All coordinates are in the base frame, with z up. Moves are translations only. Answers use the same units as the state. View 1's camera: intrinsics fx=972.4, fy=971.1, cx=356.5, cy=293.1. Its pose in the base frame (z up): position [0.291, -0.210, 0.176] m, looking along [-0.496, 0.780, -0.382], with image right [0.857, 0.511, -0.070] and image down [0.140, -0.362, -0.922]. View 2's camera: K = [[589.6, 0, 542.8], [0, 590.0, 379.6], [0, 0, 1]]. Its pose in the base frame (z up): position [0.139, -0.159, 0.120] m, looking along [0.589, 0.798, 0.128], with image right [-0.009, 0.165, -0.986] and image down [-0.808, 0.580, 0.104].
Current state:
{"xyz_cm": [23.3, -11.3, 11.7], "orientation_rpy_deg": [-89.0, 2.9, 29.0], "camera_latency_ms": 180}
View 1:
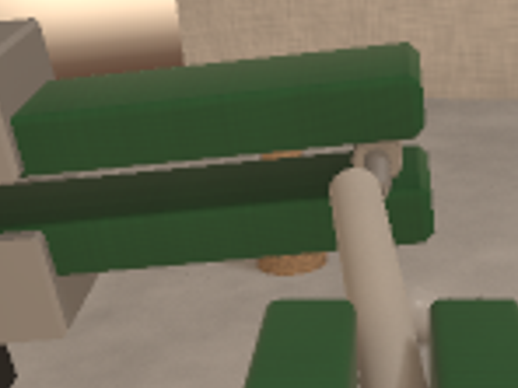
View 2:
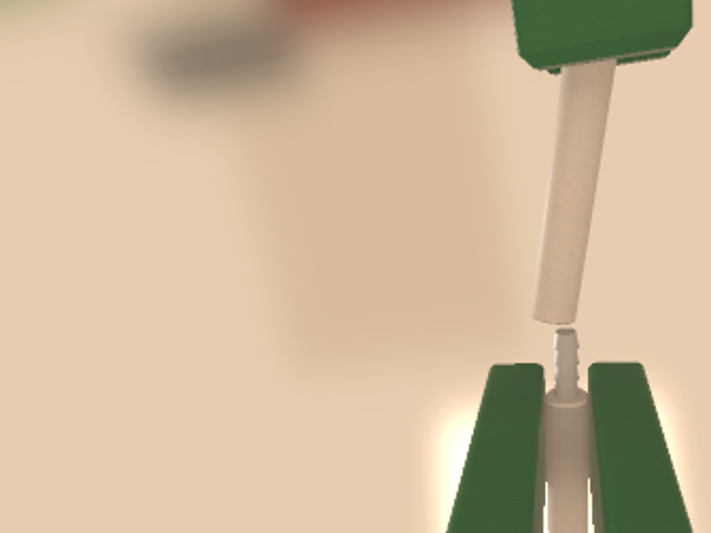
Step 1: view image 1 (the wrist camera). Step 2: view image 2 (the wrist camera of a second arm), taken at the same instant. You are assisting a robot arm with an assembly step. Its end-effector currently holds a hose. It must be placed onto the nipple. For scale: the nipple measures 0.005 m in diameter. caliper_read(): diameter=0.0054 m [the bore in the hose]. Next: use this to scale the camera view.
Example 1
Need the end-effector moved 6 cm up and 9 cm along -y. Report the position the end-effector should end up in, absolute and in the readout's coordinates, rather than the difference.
[23.3, -20.3, 17.7]
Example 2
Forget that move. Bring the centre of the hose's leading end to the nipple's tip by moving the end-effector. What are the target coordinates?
[23.4, -10.8, 11.5]
